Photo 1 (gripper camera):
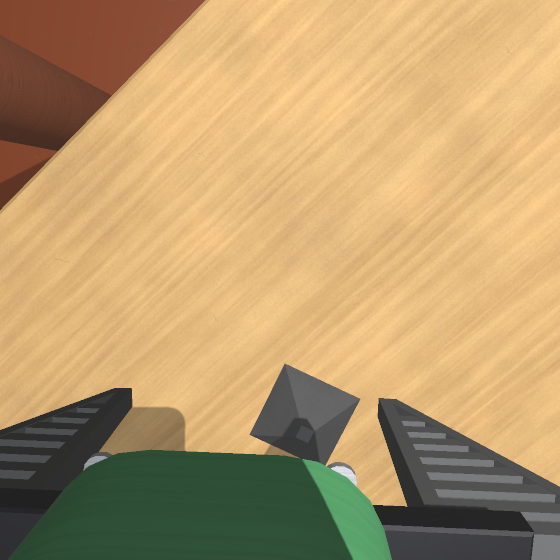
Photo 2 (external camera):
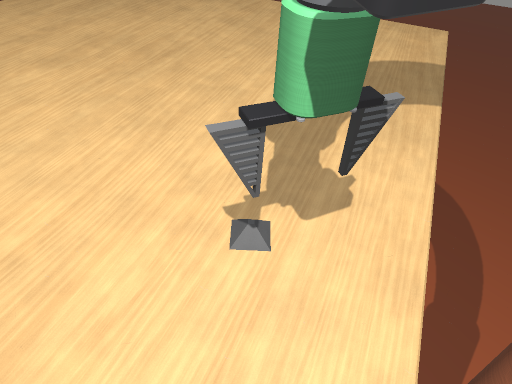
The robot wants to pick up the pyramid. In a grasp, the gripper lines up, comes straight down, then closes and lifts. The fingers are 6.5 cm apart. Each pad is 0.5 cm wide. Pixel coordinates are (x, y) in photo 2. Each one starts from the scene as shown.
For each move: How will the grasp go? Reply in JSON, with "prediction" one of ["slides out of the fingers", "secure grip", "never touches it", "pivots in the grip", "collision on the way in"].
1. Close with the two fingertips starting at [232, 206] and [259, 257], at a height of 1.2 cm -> {"prediction": "slides out of the fingers"}
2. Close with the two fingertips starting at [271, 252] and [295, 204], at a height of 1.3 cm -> {"prediction": "never touches it"}
